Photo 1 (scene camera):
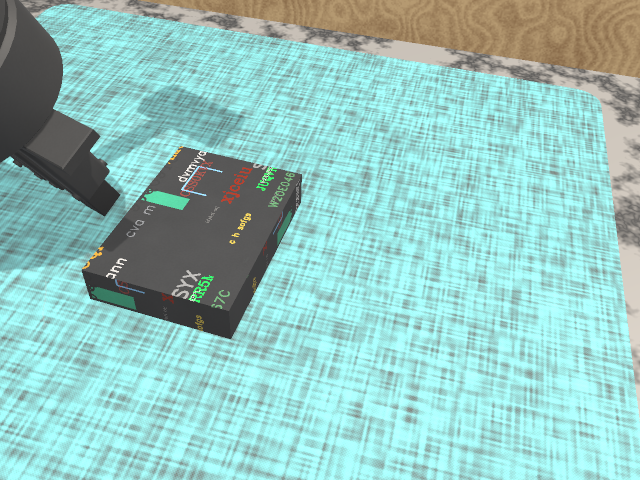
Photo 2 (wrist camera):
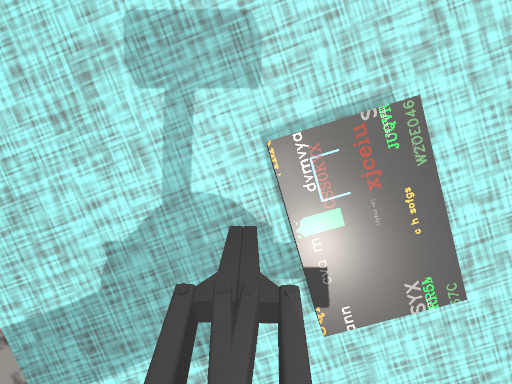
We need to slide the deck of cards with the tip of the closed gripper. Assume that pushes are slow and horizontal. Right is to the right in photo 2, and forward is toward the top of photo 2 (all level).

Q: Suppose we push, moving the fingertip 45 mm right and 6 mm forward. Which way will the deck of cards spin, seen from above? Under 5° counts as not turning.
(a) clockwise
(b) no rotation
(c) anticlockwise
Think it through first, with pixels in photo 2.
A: The push goes from [243, 236] to [331, 225].
In photo 2, it goes mostly right.
The center of mass is at [361, 218].
The push's line passes through the center of mass.
Pushing right, through the center of mass, slides it with almost no turn.
Answer: b
